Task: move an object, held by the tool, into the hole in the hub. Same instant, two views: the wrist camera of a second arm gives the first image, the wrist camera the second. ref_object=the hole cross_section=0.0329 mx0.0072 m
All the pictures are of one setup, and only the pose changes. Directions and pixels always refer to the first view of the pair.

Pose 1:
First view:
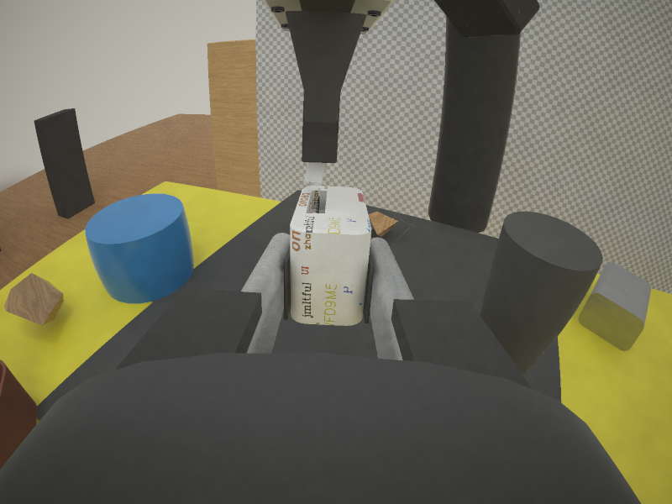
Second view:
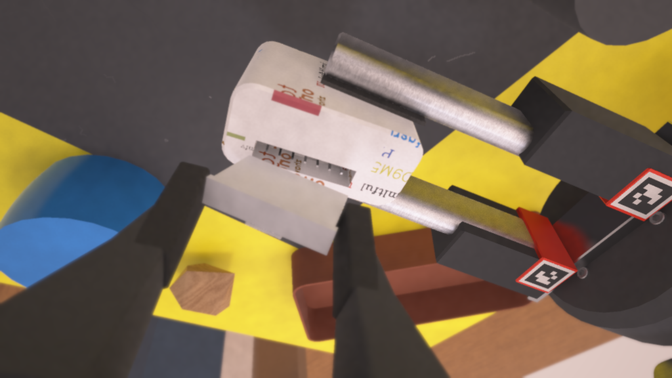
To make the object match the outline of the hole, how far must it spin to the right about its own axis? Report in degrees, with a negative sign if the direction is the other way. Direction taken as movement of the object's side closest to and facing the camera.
-3

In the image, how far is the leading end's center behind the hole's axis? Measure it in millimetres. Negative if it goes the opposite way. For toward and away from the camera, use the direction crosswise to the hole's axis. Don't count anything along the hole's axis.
1.6

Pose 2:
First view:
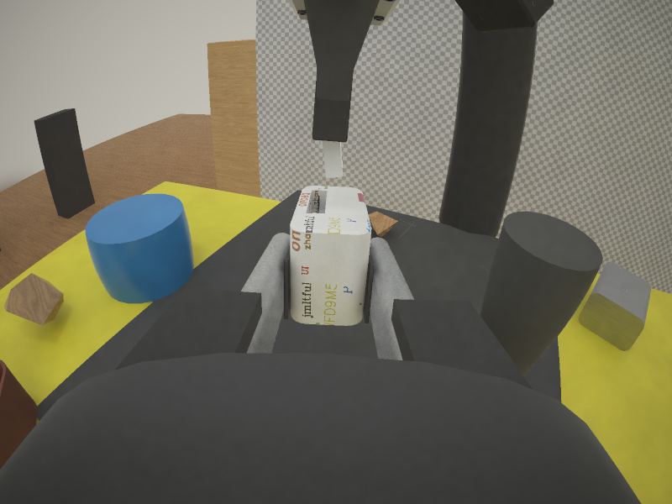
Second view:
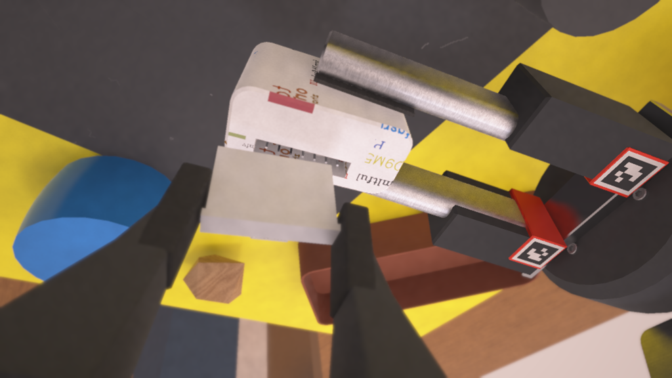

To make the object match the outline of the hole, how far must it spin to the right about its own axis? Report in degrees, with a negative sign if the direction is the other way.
0

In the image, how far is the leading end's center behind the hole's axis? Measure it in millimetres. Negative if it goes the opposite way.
8.8

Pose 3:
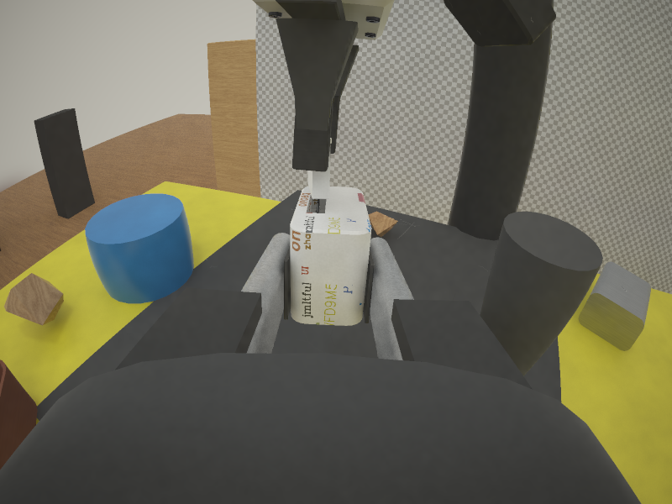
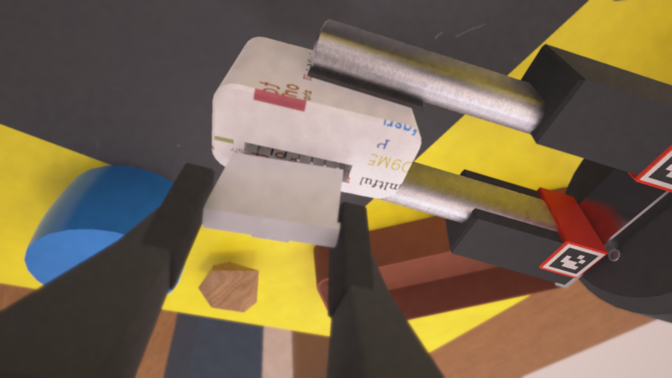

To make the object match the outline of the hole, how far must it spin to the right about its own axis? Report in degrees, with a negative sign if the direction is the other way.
-7

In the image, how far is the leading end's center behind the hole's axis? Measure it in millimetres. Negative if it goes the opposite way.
2.5

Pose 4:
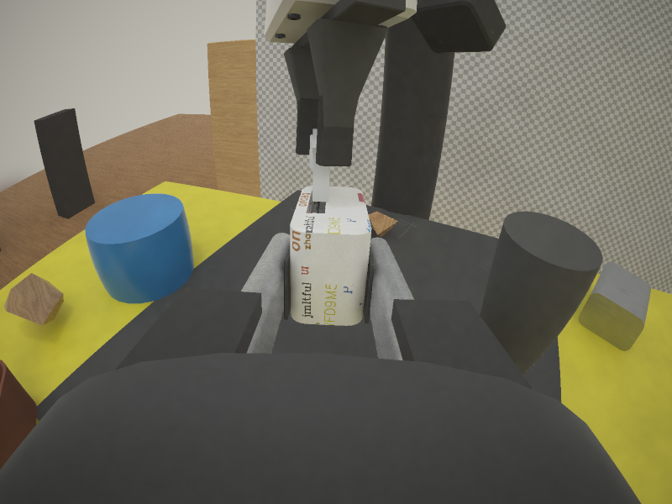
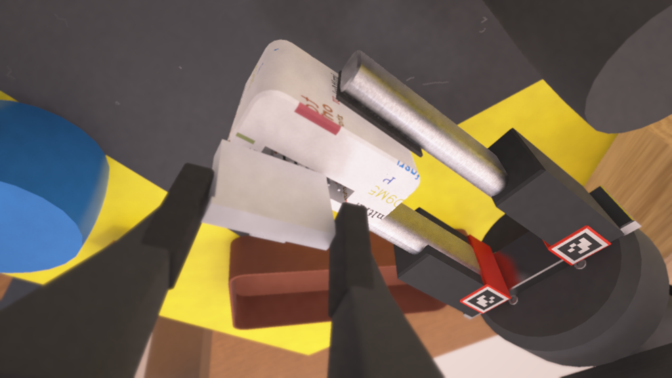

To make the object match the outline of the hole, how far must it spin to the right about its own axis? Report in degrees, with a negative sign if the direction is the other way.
-4

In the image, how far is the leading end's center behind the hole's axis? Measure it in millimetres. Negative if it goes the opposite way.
11.9

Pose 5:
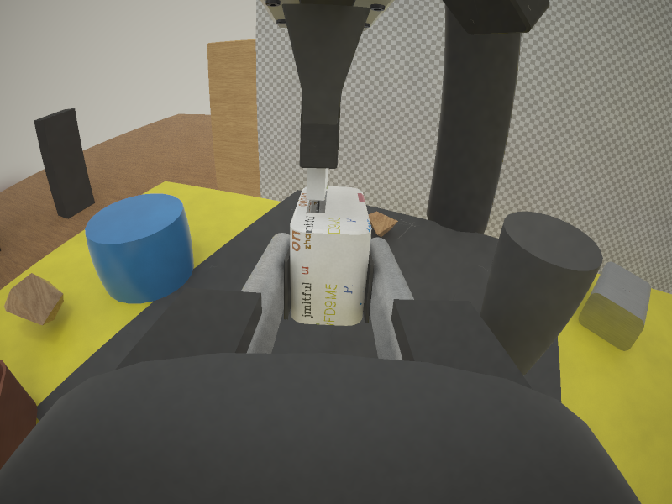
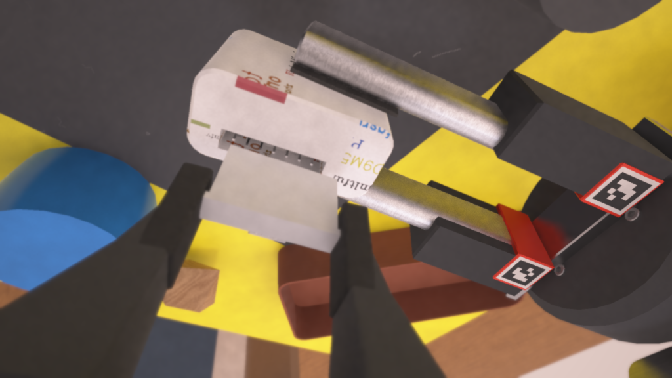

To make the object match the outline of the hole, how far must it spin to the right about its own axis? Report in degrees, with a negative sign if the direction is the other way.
1

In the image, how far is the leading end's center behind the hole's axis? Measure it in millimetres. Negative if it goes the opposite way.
-4.0
